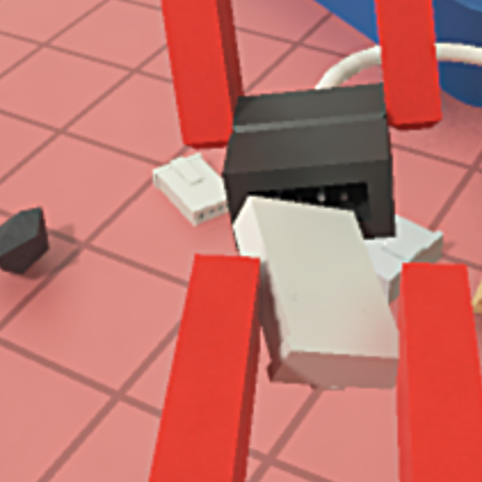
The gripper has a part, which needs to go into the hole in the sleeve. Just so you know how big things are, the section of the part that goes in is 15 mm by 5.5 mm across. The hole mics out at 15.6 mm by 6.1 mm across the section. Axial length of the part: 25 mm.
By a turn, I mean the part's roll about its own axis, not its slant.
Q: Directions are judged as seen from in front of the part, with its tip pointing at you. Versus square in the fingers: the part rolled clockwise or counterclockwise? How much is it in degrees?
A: counterclockwise, 24.6 degrees

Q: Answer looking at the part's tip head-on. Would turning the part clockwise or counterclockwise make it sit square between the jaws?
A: clockwise

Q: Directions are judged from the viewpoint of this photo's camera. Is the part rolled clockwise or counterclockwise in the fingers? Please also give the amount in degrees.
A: clockwise, 24.6 degrees
